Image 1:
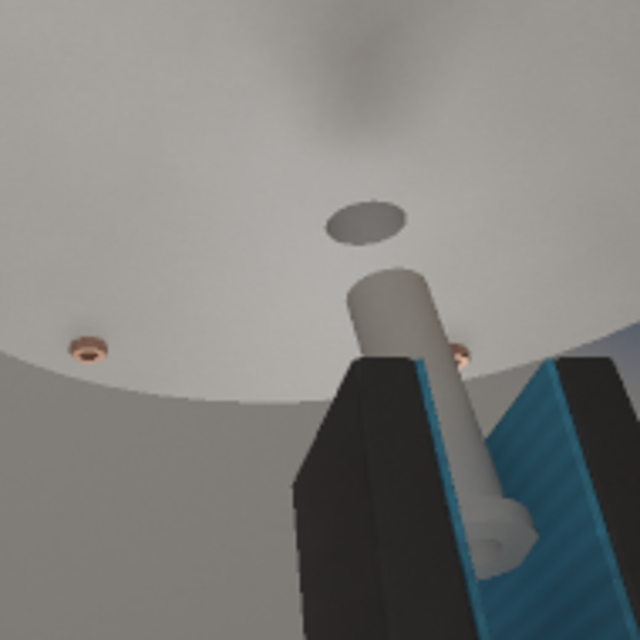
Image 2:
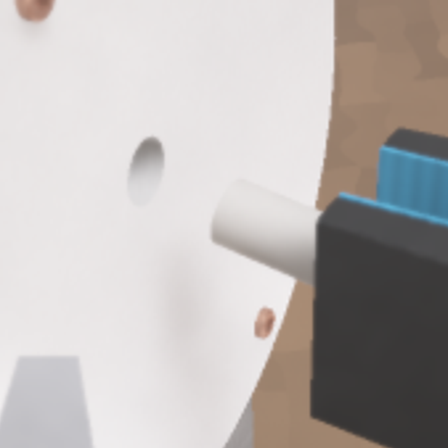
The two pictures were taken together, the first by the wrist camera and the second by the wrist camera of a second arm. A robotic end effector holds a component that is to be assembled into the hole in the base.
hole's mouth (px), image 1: (365, 223)
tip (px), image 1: (386, 294)
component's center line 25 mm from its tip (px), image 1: (470, 547)
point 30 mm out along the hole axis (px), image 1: (419, 522)
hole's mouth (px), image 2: (146, 171)
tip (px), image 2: (229, 211)
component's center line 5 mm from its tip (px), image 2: (271, 229)
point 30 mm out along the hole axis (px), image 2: (418, 235)
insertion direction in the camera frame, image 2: [-0.89, -0.23, 0.39]
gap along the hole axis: 9.5 mm
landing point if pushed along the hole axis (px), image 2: (148, 192)
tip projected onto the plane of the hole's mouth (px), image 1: (370, 208)
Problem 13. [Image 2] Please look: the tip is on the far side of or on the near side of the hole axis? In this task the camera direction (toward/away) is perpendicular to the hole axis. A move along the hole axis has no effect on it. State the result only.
far side
